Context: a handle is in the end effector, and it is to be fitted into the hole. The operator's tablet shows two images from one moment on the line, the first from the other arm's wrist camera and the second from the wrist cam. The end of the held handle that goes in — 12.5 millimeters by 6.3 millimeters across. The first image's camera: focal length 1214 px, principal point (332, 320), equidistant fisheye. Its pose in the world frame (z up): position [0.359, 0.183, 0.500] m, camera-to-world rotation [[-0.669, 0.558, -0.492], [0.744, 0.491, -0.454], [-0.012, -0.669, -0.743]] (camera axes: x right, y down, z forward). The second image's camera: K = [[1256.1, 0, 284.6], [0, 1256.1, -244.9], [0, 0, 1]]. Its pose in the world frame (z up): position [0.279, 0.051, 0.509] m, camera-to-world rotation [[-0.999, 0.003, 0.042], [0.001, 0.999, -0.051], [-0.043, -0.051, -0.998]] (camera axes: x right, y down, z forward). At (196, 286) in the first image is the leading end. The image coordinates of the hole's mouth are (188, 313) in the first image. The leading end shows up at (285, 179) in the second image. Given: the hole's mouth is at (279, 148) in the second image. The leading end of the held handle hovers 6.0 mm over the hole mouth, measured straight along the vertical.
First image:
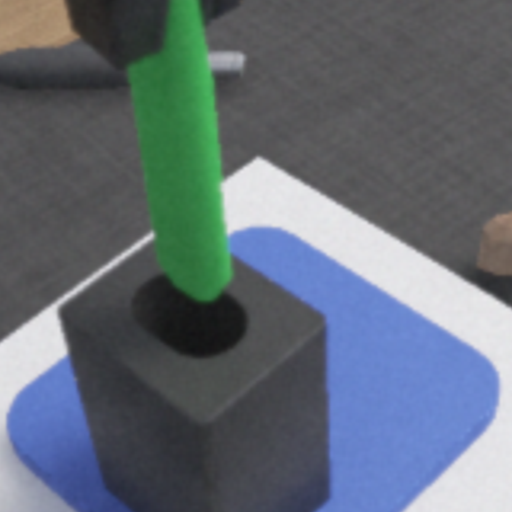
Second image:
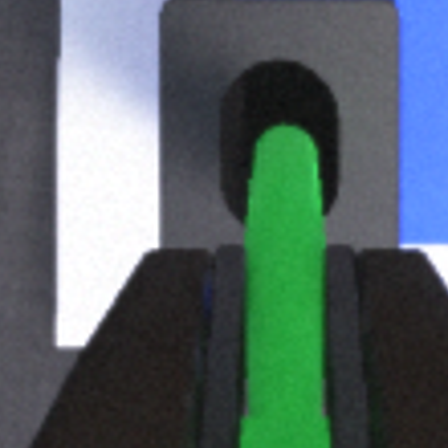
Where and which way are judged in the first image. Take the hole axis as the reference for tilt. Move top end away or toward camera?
toward

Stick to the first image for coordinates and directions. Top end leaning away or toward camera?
away

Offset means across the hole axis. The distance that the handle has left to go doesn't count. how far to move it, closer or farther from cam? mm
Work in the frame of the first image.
farther, 0.7 mm

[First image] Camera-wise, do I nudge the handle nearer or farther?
farther

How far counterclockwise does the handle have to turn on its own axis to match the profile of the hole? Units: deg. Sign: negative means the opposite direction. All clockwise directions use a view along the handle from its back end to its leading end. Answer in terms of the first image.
0

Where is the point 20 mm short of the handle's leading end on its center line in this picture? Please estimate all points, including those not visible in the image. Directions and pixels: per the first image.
(182, 174)

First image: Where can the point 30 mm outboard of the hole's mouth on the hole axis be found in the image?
(166, 156)

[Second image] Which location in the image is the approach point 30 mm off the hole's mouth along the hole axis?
(262, 240)

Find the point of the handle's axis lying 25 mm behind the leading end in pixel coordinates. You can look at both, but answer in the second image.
(285, 247)

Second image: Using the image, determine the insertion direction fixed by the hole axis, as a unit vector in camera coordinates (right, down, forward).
[0.04, 0.05, 1.00]

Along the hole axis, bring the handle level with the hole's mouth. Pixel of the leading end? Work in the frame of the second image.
(287, 163)

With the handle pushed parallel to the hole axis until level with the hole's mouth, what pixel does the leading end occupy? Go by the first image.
(200, 314)

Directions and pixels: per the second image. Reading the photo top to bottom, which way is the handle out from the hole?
Toward the bottom

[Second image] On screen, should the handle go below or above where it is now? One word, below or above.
above

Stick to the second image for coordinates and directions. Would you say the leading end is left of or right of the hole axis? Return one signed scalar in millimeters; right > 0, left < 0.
0.9
